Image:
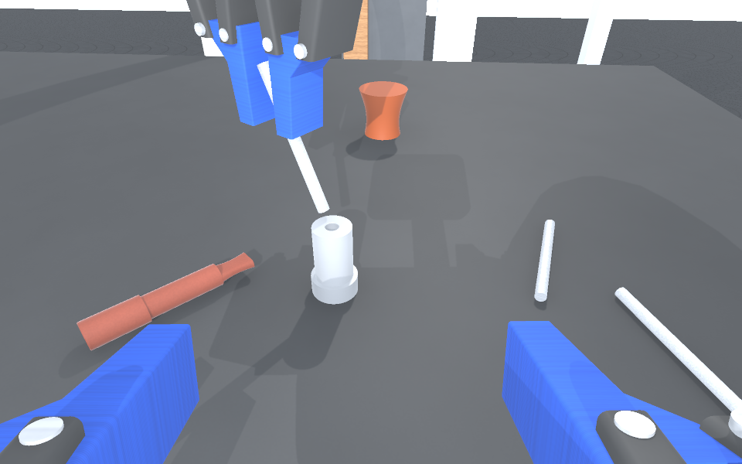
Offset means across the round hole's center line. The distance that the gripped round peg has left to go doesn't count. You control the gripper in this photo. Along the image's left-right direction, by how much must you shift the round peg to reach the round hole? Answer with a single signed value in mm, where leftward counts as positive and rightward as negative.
-3 mm
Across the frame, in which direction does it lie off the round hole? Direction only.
left
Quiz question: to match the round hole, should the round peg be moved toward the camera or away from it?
Toward it
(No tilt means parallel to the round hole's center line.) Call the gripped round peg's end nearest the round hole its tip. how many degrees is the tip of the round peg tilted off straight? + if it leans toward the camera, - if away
+17°
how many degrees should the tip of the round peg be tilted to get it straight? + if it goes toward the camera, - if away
-17°
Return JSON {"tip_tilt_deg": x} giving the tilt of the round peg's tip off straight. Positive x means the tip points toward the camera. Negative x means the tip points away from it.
{"tip_tilt_deg": 17}
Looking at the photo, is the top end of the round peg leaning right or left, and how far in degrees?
Left, 18°
